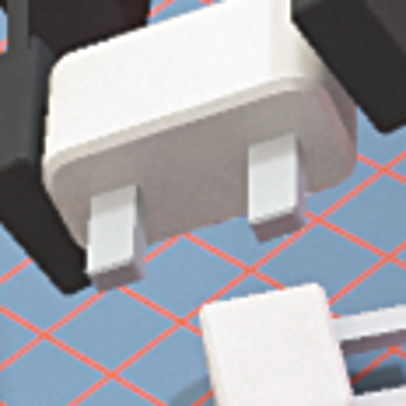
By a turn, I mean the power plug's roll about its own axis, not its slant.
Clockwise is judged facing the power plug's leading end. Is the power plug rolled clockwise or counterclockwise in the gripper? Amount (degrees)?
Clockwise, 11°
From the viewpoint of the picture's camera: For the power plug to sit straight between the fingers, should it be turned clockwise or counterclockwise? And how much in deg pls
Counterclockwise, 11°
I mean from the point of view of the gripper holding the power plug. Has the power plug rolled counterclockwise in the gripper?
Yes
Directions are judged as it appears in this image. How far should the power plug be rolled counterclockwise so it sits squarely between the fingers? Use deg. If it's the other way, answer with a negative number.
11
